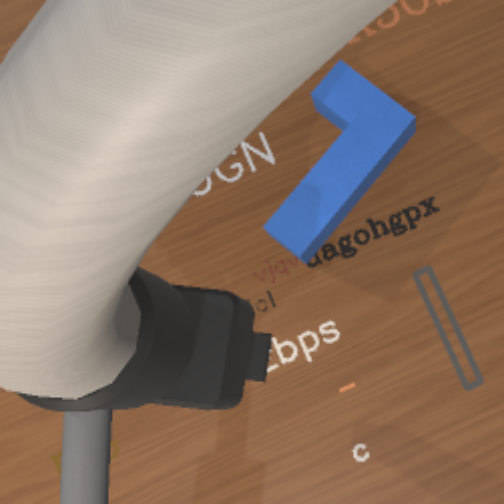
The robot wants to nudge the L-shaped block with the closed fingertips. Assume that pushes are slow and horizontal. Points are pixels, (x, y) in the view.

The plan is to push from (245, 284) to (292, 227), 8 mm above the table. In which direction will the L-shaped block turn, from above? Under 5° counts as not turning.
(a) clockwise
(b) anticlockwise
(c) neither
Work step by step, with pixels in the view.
In the view, it goes mostly up.
The center of mass is at (343, 160).
The push's line passes through the center of mass.
Pushing up, through the center of mass, slides it with almost no turn.
Answer: c
